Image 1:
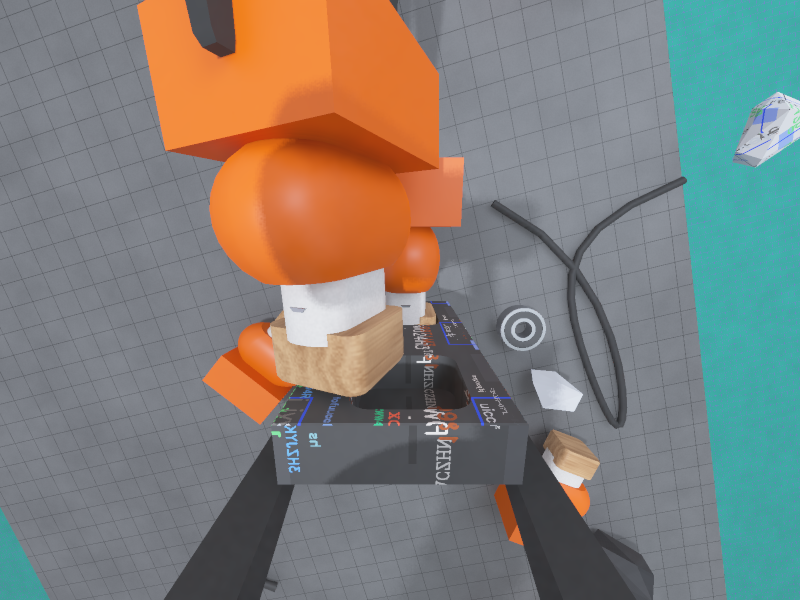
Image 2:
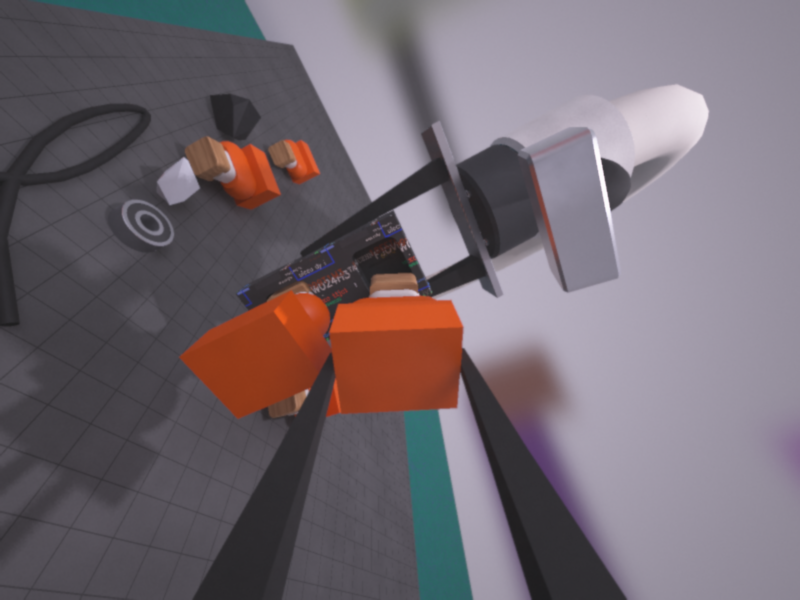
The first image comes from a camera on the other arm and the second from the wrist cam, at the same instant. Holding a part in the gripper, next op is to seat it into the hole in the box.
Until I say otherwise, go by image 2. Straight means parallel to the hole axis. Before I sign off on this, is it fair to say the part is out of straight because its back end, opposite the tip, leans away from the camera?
Yes
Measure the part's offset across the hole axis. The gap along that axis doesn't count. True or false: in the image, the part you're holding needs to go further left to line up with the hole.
True
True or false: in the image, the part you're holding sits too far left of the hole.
False
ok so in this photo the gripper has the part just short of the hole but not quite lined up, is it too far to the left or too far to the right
too far to the right
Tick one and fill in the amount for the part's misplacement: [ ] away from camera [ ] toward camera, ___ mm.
Away from camera, 16.7 mm
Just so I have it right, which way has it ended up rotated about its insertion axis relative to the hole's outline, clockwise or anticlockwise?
Clockwise
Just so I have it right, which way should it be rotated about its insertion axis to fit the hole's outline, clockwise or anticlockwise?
Anticlockwise
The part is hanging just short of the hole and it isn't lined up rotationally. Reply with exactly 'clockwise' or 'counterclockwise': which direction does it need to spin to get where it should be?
counterclockwise
